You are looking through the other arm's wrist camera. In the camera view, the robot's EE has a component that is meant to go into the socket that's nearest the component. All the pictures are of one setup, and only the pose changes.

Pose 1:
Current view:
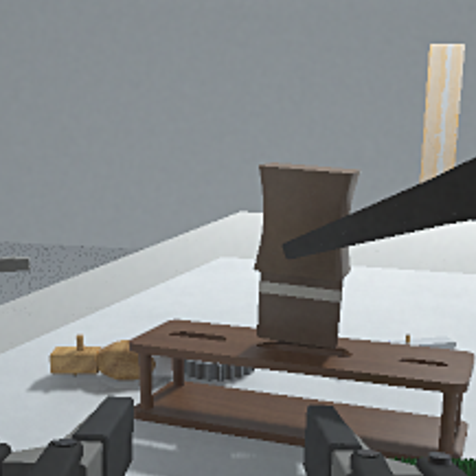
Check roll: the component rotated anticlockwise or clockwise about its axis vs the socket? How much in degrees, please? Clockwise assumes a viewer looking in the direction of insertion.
5° anticlockwise
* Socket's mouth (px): [305, 348]
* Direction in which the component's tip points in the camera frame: [-0.07, 0.95, 0.32]

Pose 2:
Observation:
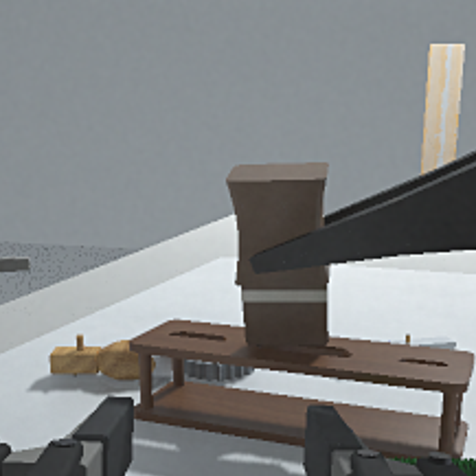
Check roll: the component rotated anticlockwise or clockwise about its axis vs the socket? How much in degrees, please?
14° anticlockwise
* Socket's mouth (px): [305, 348]
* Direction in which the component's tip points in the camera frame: [0.05, 0.88, 0.47]

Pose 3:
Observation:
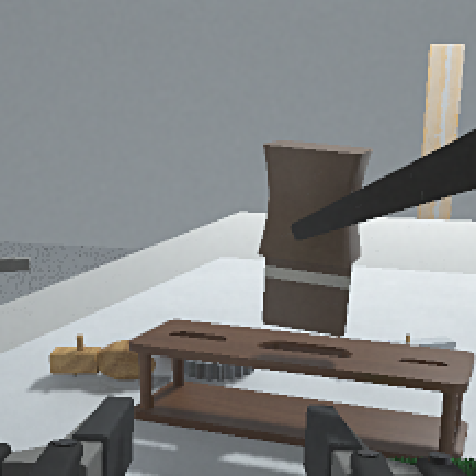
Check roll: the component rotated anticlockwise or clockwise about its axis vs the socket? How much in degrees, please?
2° anticlockwise
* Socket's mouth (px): [305, 348]
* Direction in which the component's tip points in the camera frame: [-0.06, 0.93, 0.37]

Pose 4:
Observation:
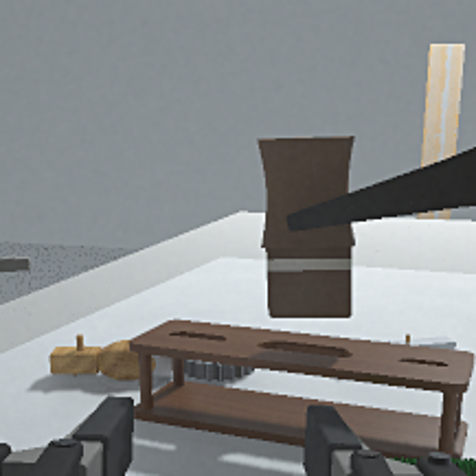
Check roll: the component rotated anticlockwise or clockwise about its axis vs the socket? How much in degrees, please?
14° anticlockwise
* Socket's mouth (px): [305, 348]
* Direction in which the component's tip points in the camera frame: [0.03, 0.95, 0.30]

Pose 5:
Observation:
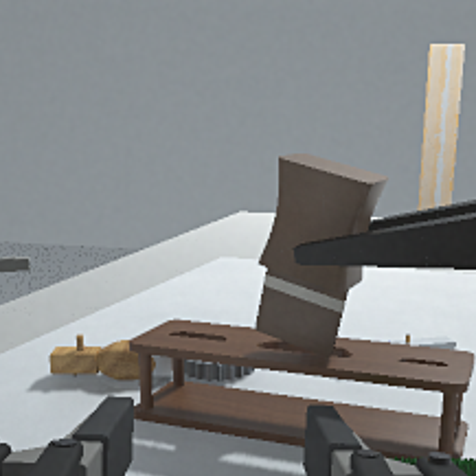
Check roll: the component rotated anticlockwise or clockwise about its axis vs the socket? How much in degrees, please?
5° clockwise
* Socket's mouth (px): [305, 348]
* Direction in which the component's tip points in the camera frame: [-0.20, 0.89, 0.41]

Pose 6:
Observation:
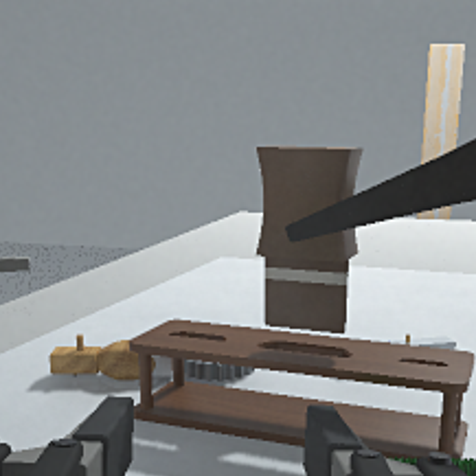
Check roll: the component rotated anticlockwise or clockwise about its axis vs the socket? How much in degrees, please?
0°
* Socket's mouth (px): [305, 348]
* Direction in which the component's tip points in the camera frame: [-0.01, 0.95, 0.30]

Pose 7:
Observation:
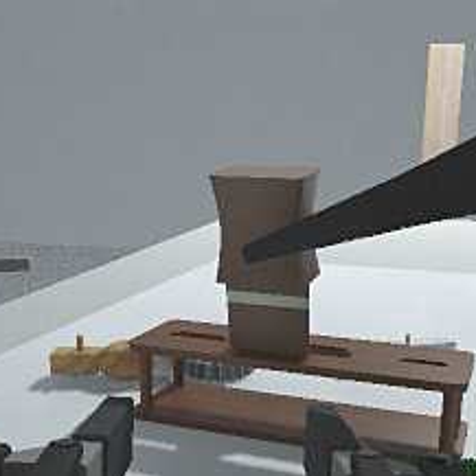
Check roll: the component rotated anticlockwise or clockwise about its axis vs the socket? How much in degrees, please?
0°
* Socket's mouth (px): [305, 348]
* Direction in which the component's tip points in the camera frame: [0.02, 0.92, 0.40]

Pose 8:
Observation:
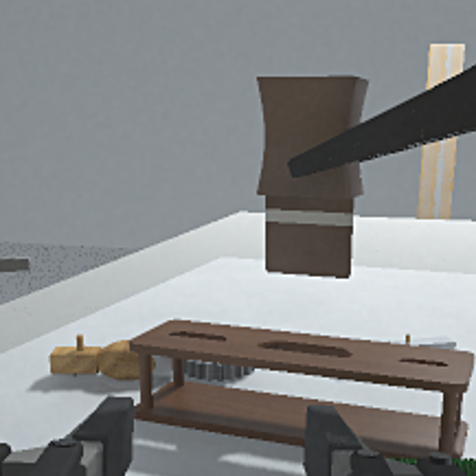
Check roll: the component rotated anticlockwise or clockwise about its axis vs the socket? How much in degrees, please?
0°
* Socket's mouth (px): [305, 348]
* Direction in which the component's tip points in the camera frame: [-0.01, 0.95, 0.30]
